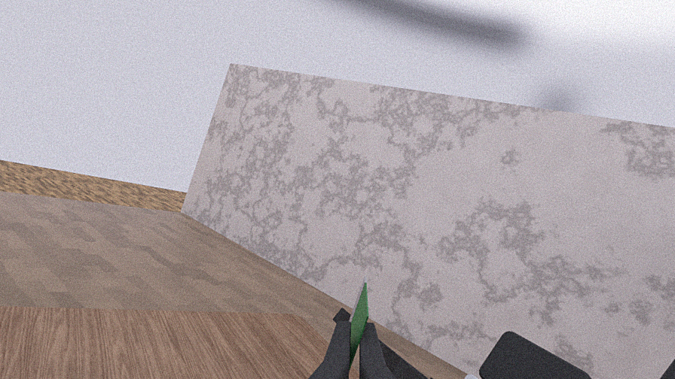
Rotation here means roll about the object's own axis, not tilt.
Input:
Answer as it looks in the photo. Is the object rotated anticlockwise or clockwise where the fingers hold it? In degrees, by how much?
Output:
clockwise, 17.3°
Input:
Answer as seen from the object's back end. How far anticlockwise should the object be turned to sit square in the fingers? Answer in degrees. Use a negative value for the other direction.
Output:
17.3
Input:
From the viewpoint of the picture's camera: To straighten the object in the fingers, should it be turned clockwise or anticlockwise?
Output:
anticlockwise
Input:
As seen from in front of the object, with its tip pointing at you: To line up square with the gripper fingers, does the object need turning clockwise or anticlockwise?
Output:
clockwise
